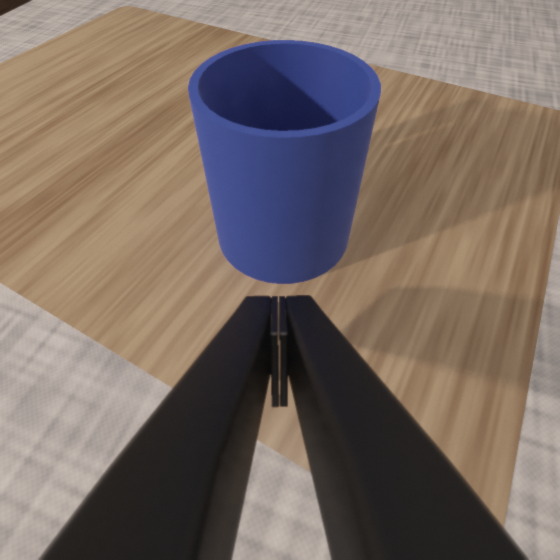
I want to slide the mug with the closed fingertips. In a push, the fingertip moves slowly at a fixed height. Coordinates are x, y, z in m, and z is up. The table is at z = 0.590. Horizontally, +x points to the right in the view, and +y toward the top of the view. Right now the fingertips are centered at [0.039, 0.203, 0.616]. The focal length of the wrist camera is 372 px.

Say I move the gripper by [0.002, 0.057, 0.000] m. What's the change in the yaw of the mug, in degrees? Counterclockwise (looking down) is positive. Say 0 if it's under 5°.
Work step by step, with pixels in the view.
The push goes from [278, 324] to [282, 213].
In the view, it goes mostly up.
The center of mass is at [286, 171]. Projected to the push's height, it's at [286, 183].
The push's line passes through the center of mass.
Pushing up, through the center of mass, slides it with almost no turn.
Answer: 0

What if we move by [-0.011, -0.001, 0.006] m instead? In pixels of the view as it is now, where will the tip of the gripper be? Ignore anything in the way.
[245, 319]

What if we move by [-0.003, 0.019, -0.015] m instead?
[272, 301]

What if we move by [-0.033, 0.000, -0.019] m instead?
[196, 348]
